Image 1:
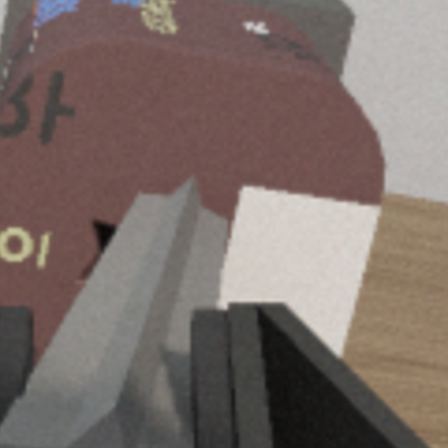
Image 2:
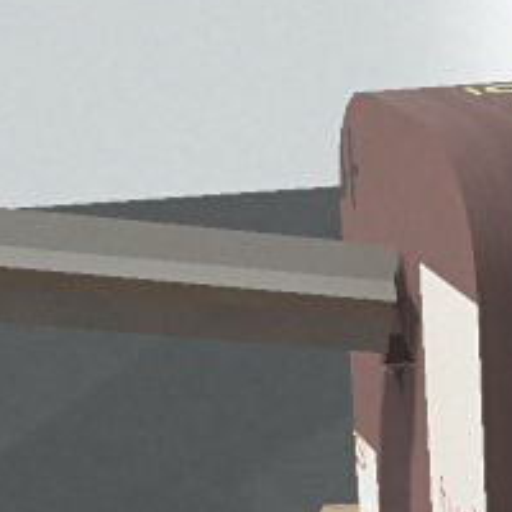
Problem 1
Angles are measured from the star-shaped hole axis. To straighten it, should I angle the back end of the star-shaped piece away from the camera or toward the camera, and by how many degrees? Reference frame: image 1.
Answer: Away from the camera, 12 degrees
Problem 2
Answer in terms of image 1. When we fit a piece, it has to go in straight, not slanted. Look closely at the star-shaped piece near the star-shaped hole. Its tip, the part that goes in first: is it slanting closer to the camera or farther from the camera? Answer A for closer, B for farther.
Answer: B
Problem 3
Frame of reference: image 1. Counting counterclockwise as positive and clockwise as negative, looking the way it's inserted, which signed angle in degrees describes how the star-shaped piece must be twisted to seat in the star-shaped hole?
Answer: -12°
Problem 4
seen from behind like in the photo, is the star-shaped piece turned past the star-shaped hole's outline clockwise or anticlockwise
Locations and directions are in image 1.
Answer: anticlockwise
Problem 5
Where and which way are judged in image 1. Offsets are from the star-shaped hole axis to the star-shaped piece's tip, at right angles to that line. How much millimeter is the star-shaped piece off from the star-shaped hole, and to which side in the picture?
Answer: 6 mm to the right
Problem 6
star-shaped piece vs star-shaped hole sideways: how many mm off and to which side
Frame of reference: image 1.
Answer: 6 mm, right
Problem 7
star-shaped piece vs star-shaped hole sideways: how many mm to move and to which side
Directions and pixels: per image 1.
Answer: 6 mm, left
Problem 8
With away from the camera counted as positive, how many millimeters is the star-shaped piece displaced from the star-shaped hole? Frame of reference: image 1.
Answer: -4 mm
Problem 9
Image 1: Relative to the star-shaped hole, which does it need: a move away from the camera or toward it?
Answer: away
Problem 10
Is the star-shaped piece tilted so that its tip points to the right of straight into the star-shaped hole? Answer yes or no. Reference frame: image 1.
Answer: yes
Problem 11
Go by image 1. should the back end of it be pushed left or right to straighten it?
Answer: right
